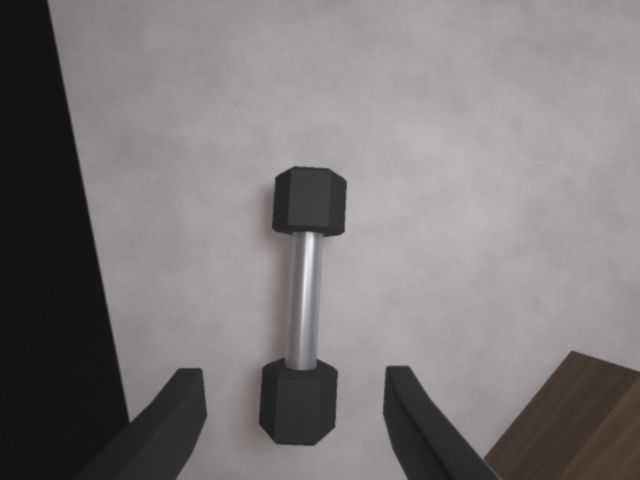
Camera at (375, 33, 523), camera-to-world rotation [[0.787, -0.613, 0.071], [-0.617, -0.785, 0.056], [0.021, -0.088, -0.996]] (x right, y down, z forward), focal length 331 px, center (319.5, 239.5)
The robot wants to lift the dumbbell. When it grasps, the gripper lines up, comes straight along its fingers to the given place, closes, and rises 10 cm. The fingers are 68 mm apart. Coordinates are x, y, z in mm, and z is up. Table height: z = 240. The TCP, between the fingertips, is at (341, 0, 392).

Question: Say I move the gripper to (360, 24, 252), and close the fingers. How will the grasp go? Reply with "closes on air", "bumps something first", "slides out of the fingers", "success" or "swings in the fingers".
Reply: success

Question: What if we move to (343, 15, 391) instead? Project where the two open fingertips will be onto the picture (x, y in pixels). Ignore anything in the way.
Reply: (188, 357) and (364, 355)

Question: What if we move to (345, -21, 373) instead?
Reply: (256, 410) and (412, 408)
